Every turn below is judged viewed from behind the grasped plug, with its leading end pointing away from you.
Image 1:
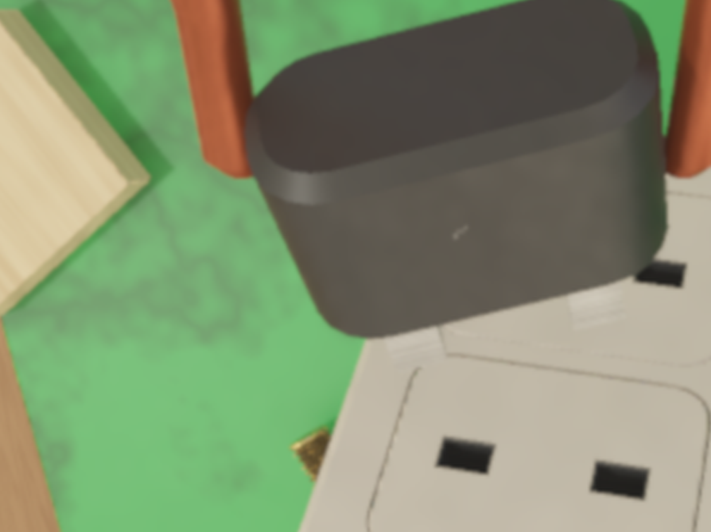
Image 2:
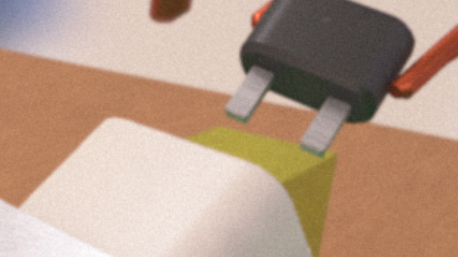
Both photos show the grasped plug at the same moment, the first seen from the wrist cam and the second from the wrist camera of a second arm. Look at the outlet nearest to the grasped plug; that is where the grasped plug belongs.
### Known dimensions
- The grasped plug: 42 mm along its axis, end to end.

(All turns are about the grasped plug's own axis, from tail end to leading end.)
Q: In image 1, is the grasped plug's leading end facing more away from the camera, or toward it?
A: away
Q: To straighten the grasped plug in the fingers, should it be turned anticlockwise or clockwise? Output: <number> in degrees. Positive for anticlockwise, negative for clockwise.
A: -9
